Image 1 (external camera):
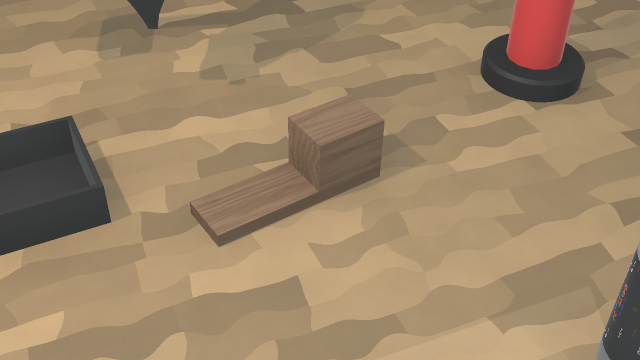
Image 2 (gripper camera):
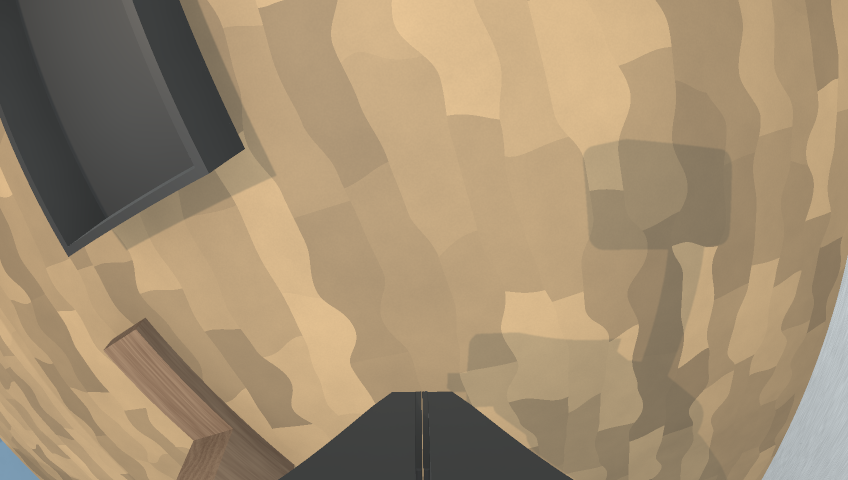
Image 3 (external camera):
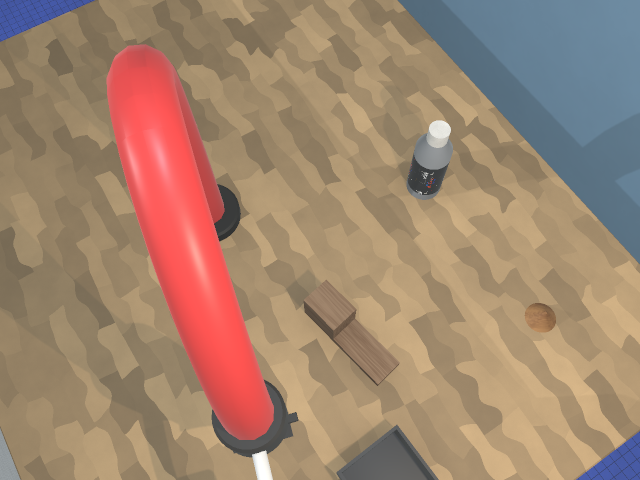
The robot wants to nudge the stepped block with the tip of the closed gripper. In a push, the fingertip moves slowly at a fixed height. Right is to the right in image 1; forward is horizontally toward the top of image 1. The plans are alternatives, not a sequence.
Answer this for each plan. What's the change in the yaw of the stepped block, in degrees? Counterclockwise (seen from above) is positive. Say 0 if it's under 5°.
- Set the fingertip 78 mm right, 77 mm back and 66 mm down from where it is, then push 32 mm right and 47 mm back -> 25
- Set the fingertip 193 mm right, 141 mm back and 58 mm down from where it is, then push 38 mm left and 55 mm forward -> 47
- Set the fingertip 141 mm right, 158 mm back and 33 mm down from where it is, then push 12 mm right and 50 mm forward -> 21
